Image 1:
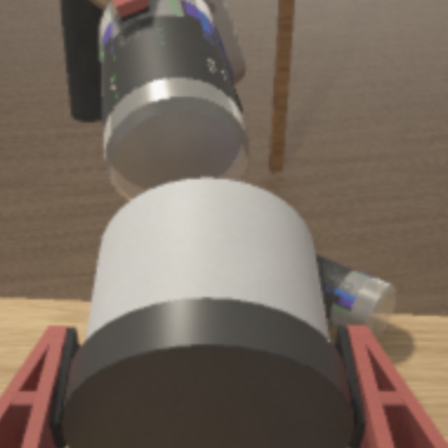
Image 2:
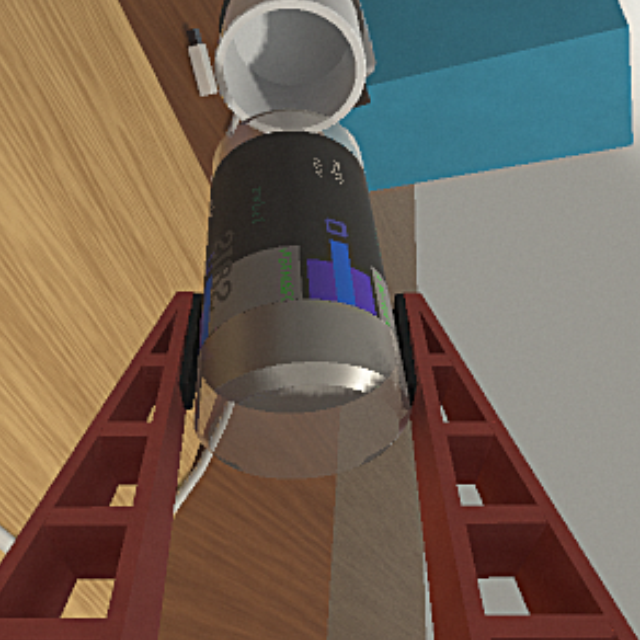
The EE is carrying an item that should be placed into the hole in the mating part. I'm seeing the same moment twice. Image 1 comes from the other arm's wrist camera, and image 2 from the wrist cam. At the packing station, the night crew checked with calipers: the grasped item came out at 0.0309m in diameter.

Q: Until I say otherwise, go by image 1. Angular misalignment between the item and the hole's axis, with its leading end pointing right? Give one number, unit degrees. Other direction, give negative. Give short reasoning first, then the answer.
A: Leading end at (178, 163)
50 mm back along its center line: (159, 47)
If it were straight, that would be at (184, 48)
The difference has a component of 24.7 px left
At about 3.78 px/mm, that's 24.7 / 3.78 = 6.5 mm
Its tail end leans asin(6.5 / 50) = 7° that way, so its leading end points right
Answer: +7
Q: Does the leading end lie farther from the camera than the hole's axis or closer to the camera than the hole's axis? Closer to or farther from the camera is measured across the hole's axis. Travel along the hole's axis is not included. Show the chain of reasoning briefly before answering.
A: Image 1: leading end at (178, 163), hole at (207, 259)
Image 2: leading end at (287, 163), hole at (290, 72)
Let g be the gap along the axis, d the offset away from image 1's camera, and s the offset to the right in image 1
s ≈ -5.9 mm
In image 1 it looks 20.1 mm out along the axis: 0.71 g - 0.7 d - 0.02 s = 20.1
In image 2 it looks 0.0 mm across the axis (right is positive): -0.92 d - 0.4 s = 0.0
Solving: g = 30.7 mm, d = 2.6 mm
Answer: Farther
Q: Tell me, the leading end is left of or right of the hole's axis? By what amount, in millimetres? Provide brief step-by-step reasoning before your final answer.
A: Leading end at (178, 163), hole at (207, 259)
Gap along the axis ≈ 30.4 mm
Pushed straight in, it lands at (173, 268)
Its miss has a component of 33.3 px left
Scale that way ≈ 5.69 px/mm
Offset = 33.3 / 5.69 = 5.9 mm
Answer: Left, 5.9 mm
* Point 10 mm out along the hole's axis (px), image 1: (206, 221)
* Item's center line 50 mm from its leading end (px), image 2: (300, 376)
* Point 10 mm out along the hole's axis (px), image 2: (289, 91)
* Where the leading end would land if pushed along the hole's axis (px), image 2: (289, 95)
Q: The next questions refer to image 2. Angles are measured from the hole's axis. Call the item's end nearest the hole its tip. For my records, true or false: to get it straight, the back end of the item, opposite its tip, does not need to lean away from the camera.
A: True
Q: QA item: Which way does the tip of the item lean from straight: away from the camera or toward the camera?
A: The tip leans 7° toward the camera.
